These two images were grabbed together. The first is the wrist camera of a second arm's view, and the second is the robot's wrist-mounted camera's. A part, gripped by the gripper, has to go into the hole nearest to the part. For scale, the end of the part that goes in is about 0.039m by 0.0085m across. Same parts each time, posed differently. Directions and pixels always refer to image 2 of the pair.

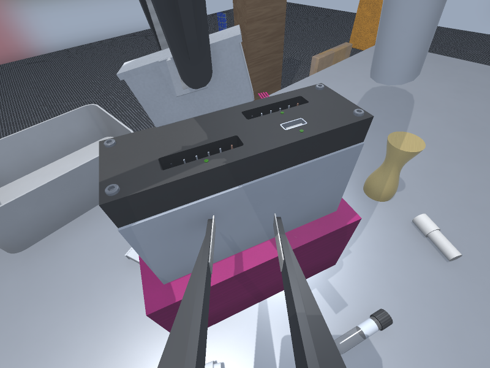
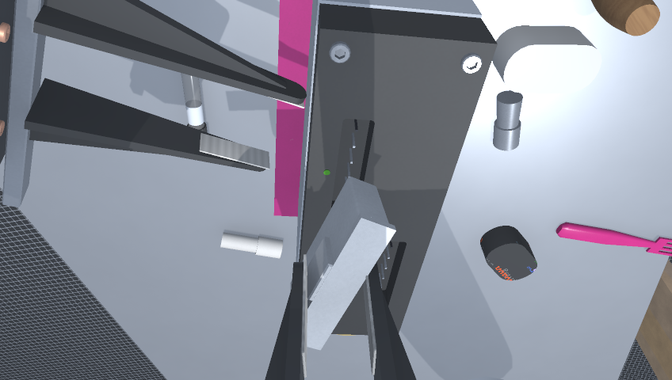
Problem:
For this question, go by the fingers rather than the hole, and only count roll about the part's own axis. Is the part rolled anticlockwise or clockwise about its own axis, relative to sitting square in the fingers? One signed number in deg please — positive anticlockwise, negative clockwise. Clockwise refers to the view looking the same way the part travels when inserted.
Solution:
-27
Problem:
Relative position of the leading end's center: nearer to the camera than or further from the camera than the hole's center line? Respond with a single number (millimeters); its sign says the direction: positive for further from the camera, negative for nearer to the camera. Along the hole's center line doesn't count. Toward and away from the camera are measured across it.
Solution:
+3
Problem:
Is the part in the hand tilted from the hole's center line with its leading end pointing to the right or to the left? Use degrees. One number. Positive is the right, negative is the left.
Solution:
-4
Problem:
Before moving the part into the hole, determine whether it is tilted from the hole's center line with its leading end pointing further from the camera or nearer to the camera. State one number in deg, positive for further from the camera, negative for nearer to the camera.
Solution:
+12
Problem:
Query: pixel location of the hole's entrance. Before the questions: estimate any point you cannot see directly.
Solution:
(350, 173)
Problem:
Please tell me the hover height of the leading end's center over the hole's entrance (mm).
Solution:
24 mm

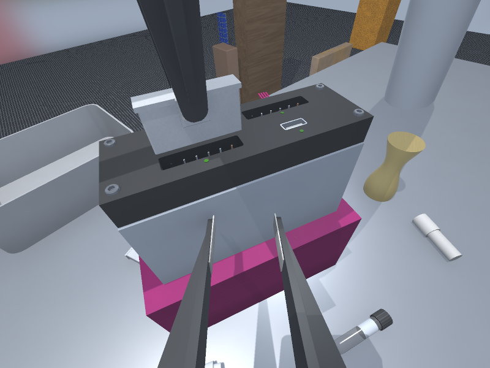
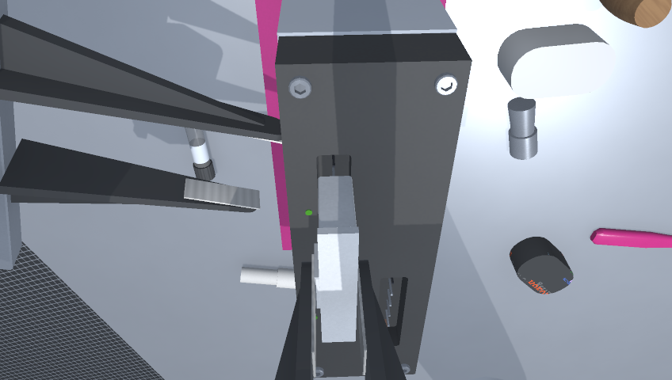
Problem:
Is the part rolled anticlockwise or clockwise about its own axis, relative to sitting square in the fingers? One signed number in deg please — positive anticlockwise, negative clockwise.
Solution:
0
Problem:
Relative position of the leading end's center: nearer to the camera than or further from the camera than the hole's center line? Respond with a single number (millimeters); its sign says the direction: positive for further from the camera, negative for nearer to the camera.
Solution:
0
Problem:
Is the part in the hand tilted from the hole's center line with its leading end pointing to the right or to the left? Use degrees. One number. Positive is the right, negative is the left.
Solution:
0
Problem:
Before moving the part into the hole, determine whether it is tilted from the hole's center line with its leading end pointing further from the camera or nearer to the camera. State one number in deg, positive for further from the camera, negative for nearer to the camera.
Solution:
0
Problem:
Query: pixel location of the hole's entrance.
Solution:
(334, 211)
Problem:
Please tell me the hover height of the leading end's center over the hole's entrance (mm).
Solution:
8 mm

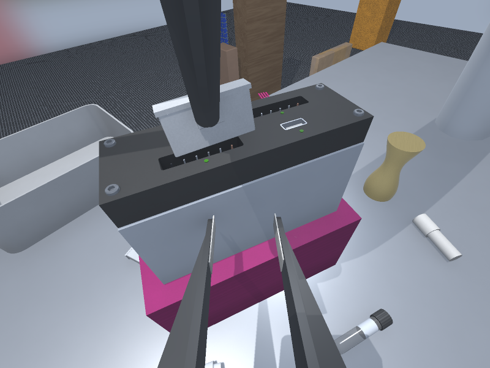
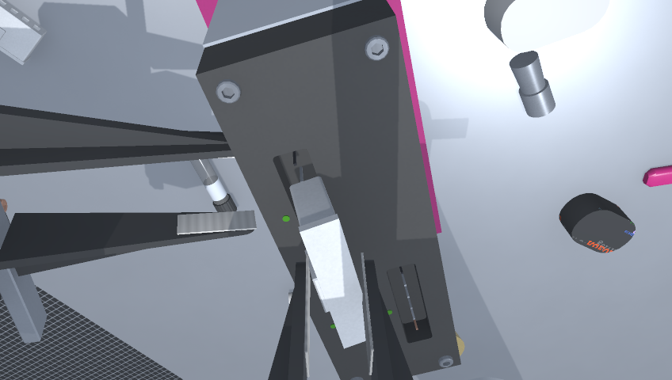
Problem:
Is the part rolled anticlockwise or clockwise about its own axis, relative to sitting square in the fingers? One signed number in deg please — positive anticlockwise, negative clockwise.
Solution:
+14
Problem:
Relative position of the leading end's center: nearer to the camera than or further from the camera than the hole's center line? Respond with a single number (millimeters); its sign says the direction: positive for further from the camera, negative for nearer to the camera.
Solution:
+7
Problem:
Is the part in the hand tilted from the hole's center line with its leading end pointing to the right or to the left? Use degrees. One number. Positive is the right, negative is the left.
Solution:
-7
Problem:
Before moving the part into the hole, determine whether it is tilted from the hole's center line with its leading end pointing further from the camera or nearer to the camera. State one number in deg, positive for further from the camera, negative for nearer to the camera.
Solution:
+5
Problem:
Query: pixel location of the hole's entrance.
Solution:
(311, 210)
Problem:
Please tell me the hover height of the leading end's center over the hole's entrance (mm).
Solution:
4 mm

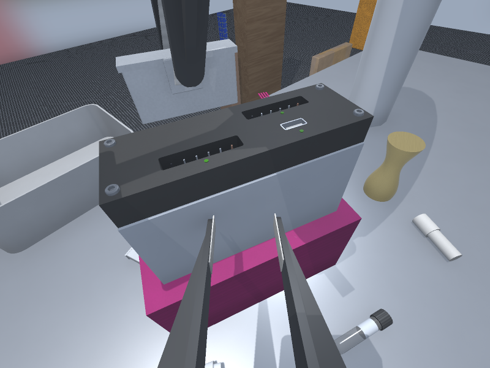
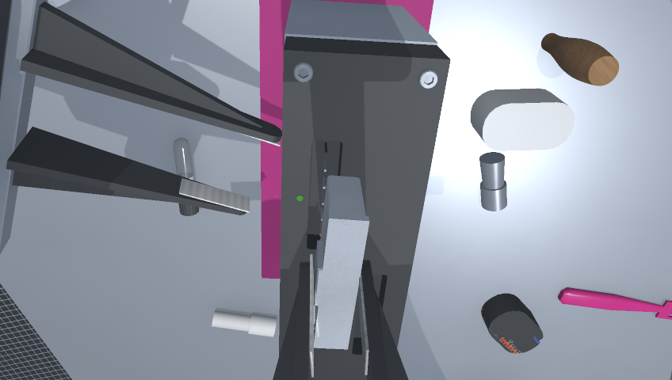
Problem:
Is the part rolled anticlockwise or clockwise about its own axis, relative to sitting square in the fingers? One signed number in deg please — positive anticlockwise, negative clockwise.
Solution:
-7
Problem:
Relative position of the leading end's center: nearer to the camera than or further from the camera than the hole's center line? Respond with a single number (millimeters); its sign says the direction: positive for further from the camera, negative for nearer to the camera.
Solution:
0
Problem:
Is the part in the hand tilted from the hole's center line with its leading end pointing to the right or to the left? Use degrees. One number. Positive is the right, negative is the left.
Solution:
+1
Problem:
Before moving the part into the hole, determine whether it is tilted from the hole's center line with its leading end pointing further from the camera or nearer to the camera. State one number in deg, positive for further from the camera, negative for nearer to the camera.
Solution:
-1
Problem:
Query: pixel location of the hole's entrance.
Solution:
(323, 198)
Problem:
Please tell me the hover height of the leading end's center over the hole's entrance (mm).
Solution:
21 mm

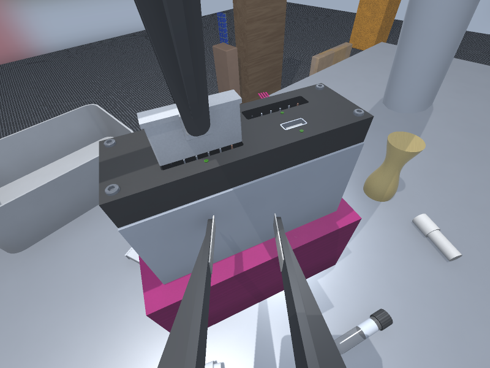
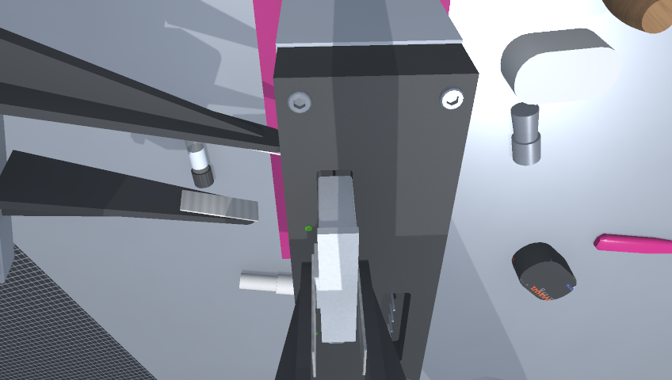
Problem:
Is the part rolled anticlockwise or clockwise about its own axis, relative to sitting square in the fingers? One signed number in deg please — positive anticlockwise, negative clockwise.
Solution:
0
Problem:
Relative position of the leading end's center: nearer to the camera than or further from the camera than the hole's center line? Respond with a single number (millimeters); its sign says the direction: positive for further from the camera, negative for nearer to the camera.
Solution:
0
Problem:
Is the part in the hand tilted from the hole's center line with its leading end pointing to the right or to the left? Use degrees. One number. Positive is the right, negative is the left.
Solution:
0
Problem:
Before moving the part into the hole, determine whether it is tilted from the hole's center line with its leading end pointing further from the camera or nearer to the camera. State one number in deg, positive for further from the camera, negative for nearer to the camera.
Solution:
0
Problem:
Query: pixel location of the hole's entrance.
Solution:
(335, 226)
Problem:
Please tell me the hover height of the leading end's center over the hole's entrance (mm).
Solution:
2 mm

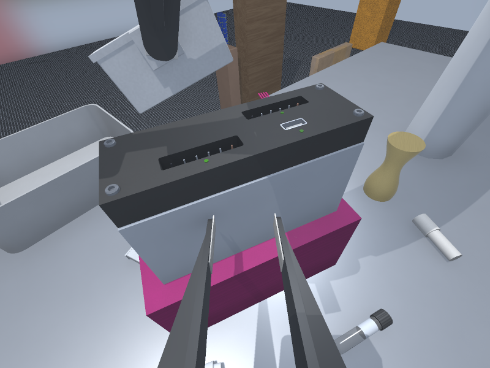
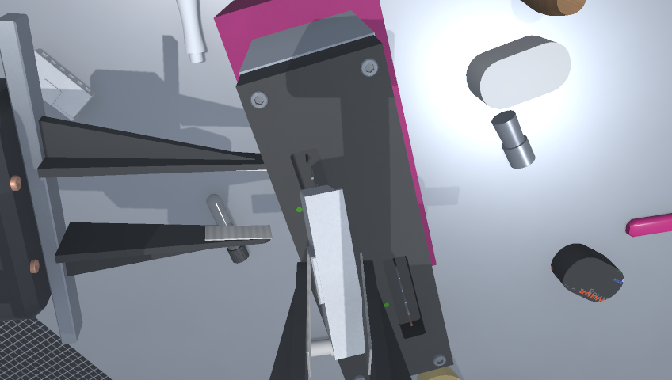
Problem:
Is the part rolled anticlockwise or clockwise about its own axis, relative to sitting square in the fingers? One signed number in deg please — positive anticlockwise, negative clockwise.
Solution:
+9
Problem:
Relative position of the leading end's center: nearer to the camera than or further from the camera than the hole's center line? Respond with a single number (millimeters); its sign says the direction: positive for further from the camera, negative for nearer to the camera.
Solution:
0
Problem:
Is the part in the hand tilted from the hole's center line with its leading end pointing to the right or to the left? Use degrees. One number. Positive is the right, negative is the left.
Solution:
-6
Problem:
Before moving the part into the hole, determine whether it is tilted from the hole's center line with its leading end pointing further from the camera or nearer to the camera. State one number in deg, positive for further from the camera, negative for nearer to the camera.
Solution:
+20
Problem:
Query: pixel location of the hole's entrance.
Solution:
(320, 203)
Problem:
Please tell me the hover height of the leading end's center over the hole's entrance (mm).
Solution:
32 mm
